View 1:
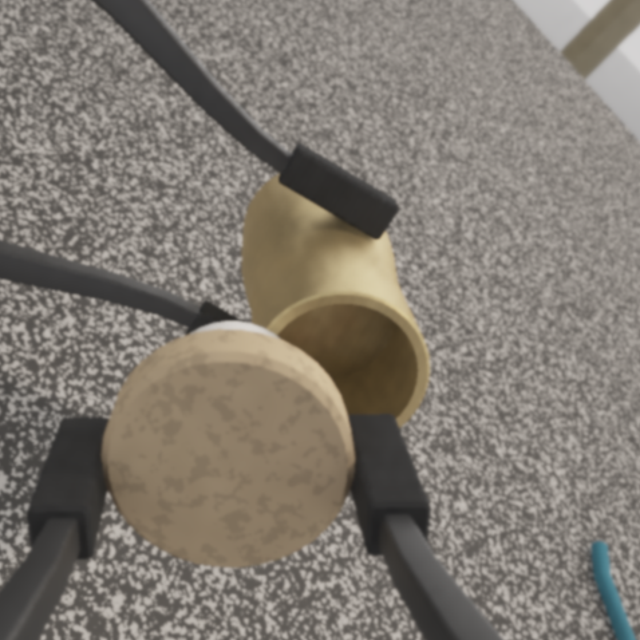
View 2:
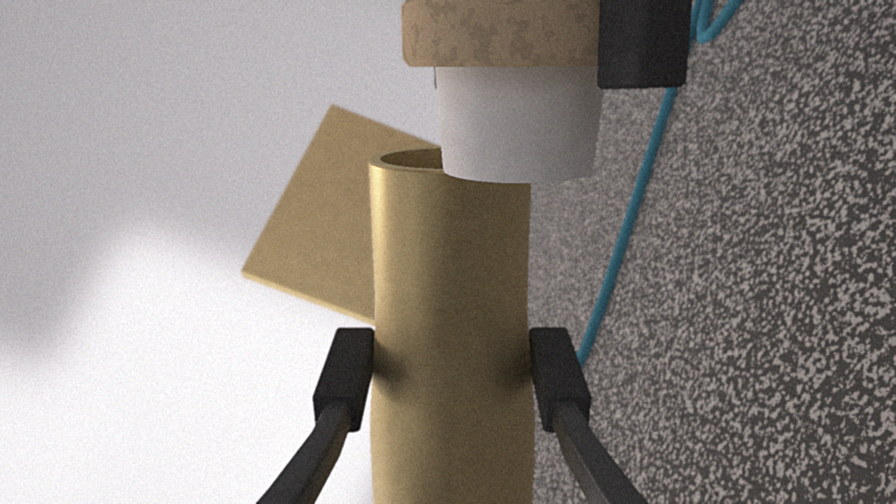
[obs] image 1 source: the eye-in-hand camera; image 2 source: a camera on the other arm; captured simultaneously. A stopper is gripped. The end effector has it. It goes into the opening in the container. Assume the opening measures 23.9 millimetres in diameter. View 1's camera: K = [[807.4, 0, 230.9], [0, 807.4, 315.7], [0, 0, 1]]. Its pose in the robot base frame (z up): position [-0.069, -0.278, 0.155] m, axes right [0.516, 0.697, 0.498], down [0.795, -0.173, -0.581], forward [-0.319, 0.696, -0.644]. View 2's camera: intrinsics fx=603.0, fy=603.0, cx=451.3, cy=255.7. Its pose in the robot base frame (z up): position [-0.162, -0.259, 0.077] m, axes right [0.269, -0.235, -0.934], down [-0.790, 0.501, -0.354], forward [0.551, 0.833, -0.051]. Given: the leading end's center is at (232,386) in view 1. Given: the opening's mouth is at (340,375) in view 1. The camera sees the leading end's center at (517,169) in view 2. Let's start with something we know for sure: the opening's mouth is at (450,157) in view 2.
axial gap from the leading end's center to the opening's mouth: 0.0 cm
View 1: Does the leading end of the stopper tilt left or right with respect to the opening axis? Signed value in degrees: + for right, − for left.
0
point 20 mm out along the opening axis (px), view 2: (449,32)
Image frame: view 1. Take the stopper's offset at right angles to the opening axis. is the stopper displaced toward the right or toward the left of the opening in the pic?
toward the left
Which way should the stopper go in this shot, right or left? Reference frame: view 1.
It should go right.
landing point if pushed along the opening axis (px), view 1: (232,385)
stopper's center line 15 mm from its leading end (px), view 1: (229,436)
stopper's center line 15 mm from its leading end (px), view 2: (519,63)
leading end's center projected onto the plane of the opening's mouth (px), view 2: (517,170)
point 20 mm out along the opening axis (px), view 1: (354,443)
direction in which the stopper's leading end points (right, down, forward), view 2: [0.01, 0.95, 0.30]
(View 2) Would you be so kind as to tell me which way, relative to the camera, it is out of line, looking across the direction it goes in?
Toward the camera
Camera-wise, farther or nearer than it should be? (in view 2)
Nearer
